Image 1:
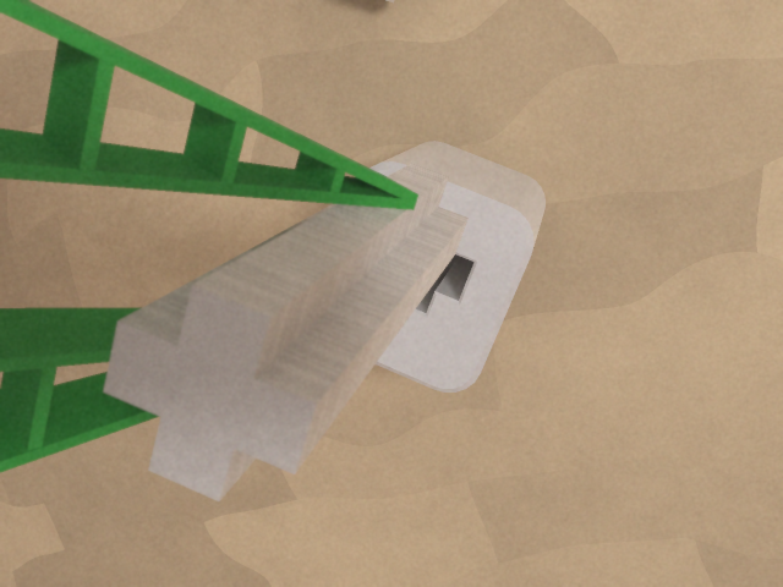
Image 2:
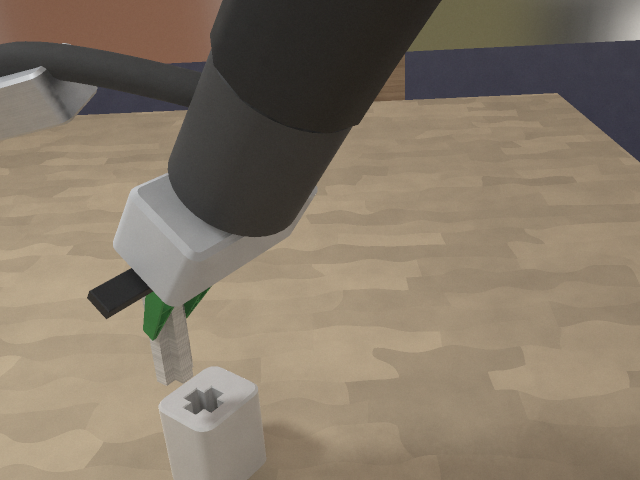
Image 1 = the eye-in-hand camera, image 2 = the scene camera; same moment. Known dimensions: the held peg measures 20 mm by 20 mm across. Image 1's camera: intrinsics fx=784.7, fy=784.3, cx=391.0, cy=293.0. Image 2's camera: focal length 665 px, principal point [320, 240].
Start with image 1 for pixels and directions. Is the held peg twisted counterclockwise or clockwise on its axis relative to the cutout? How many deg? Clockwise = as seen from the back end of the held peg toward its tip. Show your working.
Across its tip, its midline runs from [367, 200] to [461, 235]
Matched to the cutout, that would run from [367, 198] to [461, 237]
So it's rolled about 2° counterclockwise
So: counterclockwise, 2°
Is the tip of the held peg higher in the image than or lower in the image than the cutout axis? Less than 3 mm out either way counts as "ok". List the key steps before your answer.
Tip at [414, 217], cutout at [421, 264]
Gap along the axis ≈ 31.0 mm
Pushed straight in, it lands at [441, 194]
Its miss has a component of 70.9 px toward the top of the picture
Scale that way ≈ 4.16 px/mm
Offset = 70.9 / 4.16 = 17.0 mm
So: higher
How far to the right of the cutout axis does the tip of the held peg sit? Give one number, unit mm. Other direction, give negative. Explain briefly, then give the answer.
Tip at [414, 217], cutout at [421, 264]
Gap along the axis ≈ 31.0 mm
Pushed straight in, it lands at [441, 194]
Its miss has a component of 18.8 px right
Scale that way ≈ 4.17 px/mm
Offset = 18.8 / 4.17 = 4.5 mm
So: 4.5
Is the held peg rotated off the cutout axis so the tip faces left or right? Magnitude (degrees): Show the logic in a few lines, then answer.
Tip at [414, 217]
50 mm back along its center line: [334, 286]
If it were straight, that would be at [338, 283]
The difference has a component of 3.8 px left
At about 7.04 px/mm, that's 3.8 / 7.04 = 0.5 mm
Its back end leans asin(0.5 / 50) = 1° that way, so its tip points right
So: right, 1°
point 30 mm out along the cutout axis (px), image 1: [392, 298]
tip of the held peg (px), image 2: [175, 374]
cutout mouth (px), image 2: [203, 399]
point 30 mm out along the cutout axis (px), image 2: [197, 358]
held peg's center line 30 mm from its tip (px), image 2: [168, 328]
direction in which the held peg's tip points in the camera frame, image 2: [0.04, 0.90, 0.44]
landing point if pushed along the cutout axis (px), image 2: [183, 417]
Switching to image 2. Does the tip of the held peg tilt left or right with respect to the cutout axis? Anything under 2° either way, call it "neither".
neither
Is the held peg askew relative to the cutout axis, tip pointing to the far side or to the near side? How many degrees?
0°
